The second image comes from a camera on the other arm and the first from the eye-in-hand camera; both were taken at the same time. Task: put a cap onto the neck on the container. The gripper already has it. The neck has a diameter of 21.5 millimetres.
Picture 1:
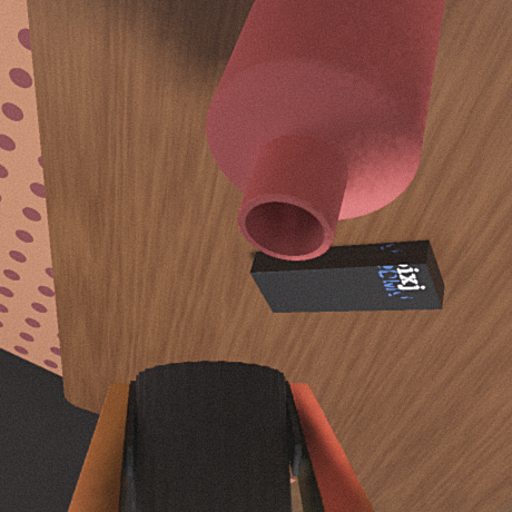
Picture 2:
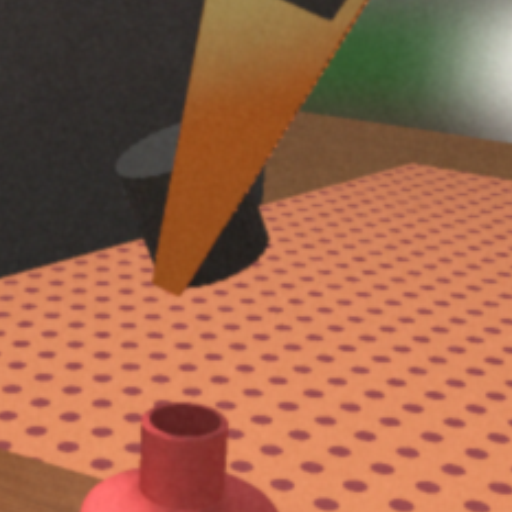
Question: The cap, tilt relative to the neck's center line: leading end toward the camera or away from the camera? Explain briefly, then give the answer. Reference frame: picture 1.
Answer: If it were straight, the cap would be seen about 62° from end-on
It's seen about 78° from end-on
Its rear end leans 78 - 62 = 16° away from the camera, so its leading end points toward the camera
=> toward
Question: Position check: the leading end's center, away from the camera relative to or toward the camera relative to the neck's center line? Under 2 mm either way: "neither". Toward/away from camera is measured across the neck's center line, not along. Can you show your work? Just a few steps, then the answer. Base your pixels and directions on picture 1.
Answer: Picture 1: leading end at (210, 377), neck at (284, 229)
Picture 2: leading end at (212, 255), neck at (185, 420)
Let g be the gap along the axis, d the offset away from picture 1's camera, and s the offset to the right in picture 1
s ≈ -5.4 mm
In picture 1 it looks 30.0 mm out along the axis: 0.77 g + 0.64 d + 0.01 s = 30.0
In picture 2 it looks 4.6 mm across the axis (right is positive): -0.91 d - 0.42 s = 4.6
Solving: g = 41.2 mm, d = -2.6 mm
=> toward
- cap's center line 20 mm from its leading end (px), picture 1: (211, 492)
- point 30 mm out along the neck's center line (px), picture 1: (251, 343)
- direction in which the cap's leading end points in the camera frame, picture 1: [0.01, -0.92, 0.39]
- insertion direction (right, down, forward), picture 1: [0.31, -0.74, 0.60]
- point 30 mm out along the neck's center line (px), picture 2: (190, 305)
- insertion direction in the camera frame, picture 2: [0.00, 0.93, 0.37]
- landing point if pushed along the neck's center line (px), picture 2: (203, 414)
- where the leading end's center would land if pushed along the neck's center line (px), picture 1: (262, 215)
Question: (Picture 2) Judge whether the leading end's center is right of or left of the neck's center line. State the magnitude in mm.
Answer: right, 4.6 mm
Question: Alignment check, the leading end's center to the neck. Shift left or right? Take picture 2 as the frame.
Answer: left
